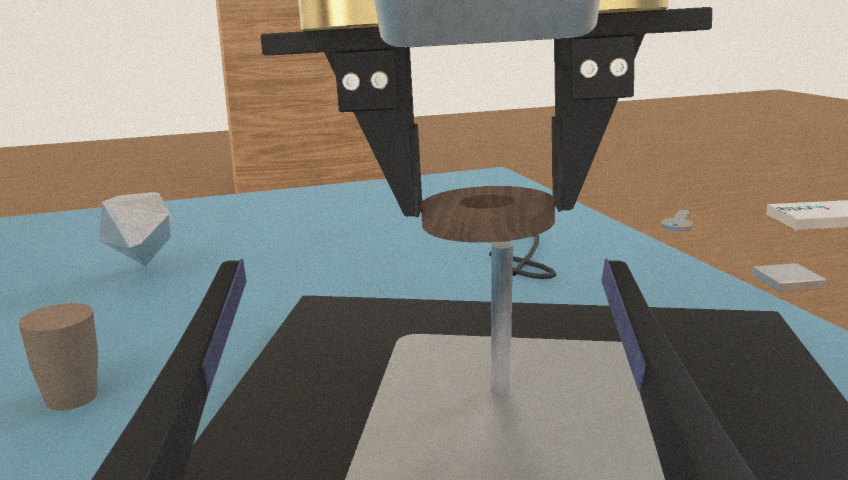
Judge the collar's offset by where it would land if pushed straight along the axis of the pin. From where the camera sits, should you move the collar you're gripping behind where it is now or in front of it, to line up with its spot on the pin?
Behind

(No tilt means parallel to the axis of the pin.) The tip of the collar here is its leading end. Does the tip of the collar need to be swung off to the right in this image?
No.

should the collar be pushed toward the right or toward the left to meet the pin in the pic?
toward the right

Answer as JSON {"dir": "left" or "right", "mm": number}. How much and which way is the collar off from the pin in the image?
{"dir": "left", "mm": 4.5}

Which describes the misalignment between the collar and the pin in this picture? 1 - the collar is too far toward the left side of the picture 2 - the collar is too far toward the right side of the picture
1
